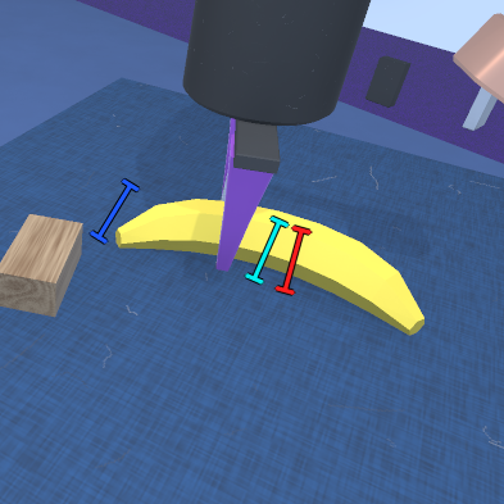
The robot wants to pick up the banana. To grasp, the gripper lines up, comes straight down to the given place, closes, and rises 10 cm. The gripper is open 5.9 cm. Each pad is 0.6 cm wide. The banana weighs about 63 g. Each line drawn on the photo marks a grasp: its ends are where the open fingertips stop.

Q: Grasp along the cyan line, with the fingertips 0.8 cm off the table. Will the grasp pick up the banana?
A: Yes.
